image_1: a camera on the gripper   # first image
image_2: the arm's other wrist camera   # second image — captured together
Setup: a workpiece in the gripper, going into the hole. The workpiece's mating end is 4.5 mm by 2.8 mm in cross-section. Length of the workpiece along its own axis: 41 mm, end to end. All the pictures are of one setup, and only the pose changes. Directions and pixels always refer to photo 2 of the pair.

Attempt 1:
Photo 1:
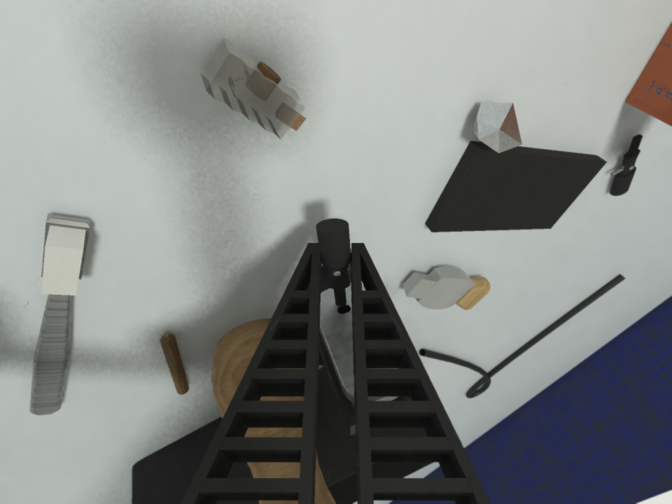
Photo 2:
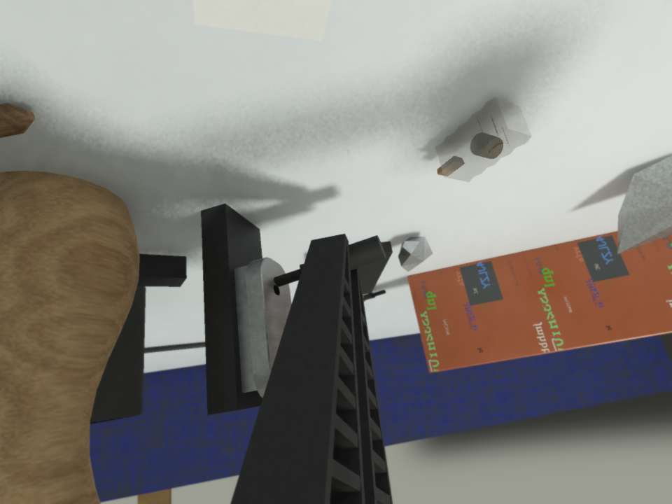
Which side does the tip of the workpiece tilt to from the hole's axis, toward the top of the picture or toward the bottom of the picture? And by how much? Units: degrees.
down, 5°

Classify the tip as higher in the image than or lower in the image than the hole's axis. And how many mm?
higher, 2.9 mm

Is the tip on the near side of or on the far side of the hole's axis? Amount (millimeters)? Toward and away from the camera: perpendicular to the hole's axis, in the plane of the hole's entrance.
far side, 0.8 mm

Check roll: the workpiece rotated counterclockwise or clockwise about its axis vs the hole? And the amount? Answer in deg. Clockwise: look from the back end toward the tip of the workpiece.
clockwise, 20°

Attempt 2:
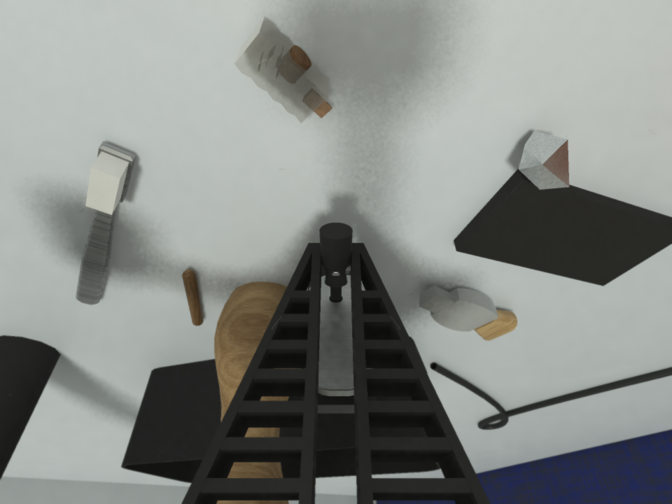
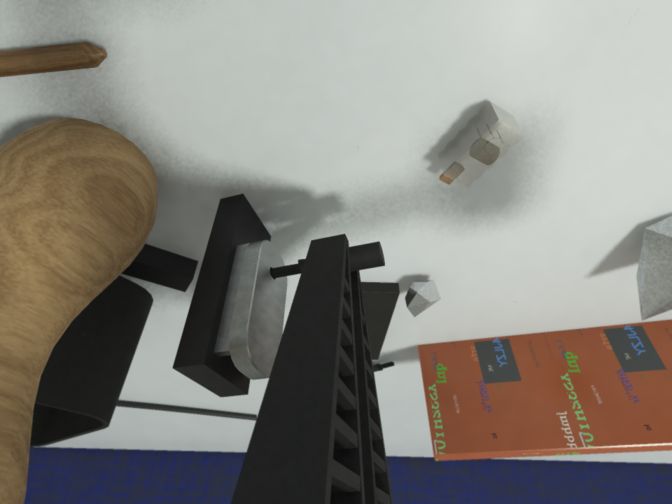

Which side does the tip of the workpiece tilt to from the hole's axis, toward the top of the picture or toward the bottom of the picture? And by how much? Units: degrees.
0°

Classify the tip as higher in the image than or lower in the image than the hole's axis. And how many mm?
0.0 mm

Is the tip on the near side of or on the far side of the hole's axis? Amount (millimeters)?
0.0 mm

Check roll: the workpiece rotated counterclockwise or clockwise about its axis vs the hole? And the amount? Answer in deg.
0°

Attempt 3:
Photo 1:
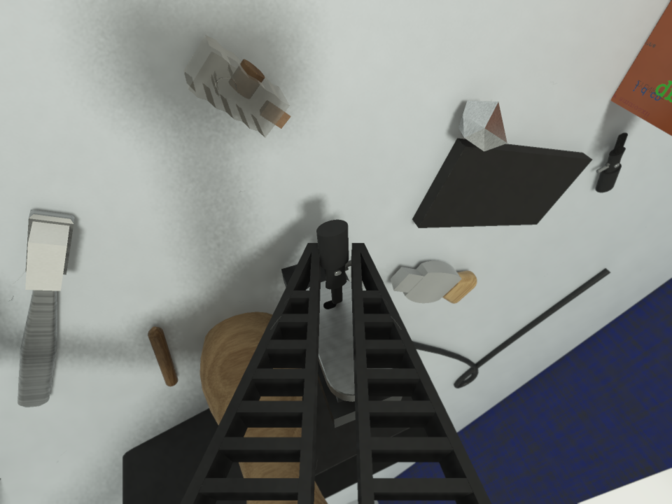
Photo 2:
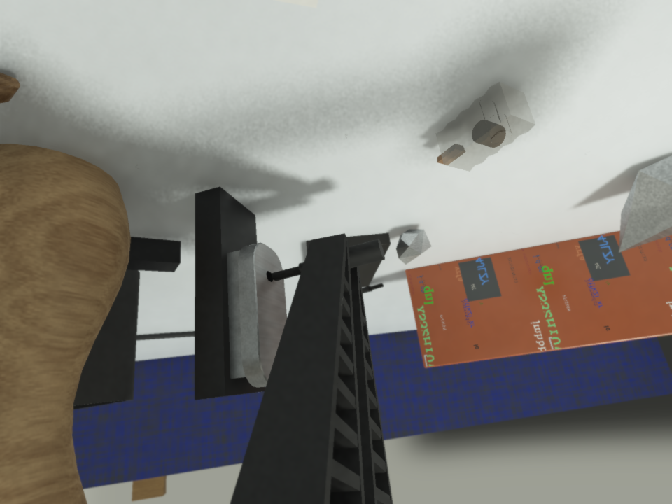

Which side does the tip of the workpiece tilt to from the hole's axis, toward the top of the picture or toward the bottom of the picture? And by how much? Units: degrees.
down, 3°

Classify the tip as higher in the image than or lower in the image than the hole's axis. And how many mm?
lower, 0.5 mm

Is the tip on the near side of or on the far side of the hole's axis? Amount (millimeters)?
far side, 3.5 mm

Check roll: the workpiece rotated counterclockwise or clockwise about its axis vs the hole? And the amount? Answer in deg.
counterclockwise, 3°

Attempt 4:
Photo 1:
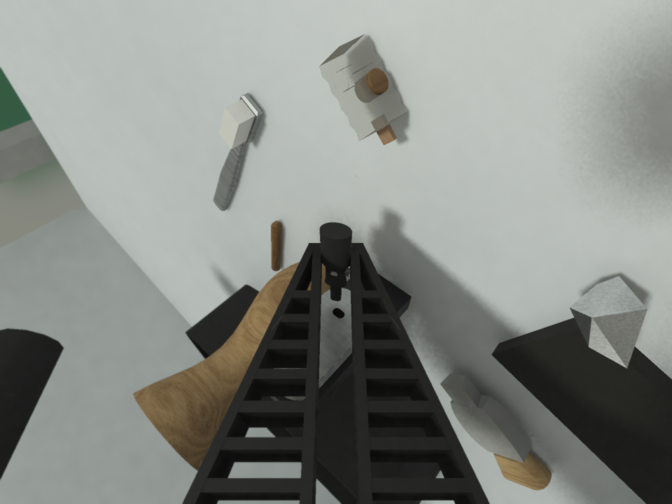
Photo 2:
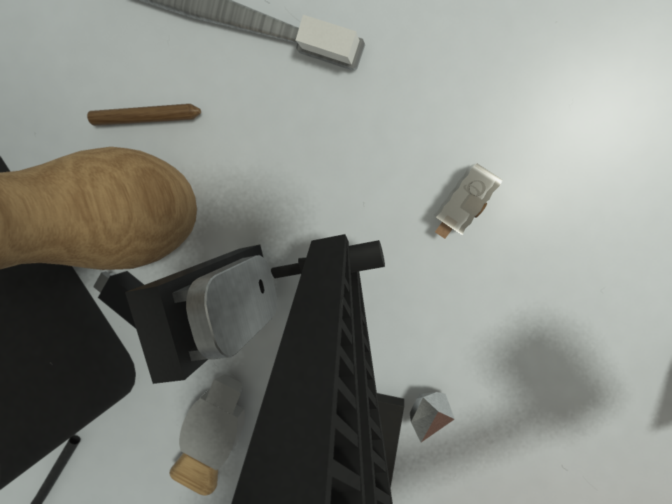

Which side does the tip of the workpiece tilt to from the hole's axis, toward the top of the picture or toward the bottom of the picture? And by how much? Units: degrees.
0°

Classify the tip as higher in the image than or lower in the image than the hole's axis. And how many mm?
higher, 4.1 mm

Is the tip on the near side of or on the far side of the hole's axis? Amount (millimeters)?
far side, 1.7 mm

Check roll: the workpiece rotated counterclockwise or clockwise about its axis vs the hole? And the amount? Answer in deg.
counterclockwise, 29°

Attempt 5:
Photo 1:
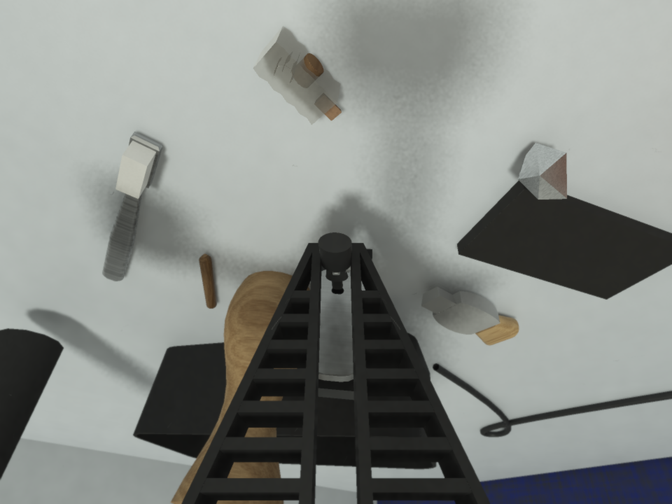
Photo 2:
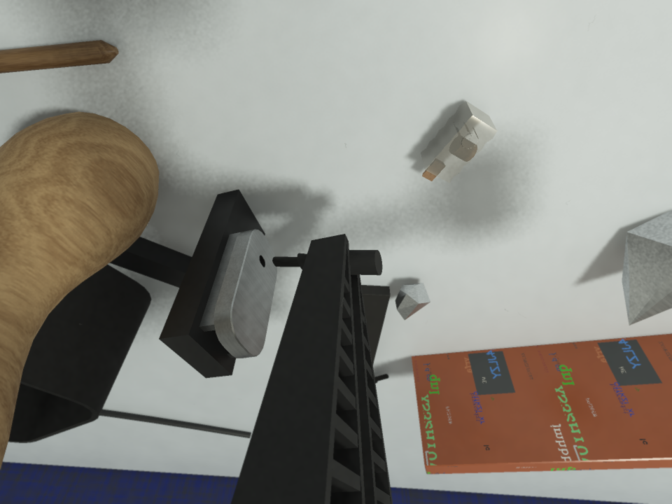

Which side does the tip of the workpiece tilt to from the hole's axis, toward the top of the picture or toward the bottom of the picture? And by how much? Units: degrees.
up, 9°

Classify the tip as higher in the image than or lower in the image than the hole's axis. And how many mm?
lower, 1.1 mm

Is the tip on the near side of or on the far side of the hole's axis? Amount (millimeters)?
near side, 1.1 mm

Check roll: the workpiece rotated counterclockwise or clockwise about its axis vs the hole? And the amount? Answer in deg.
counterclockwise, 2°
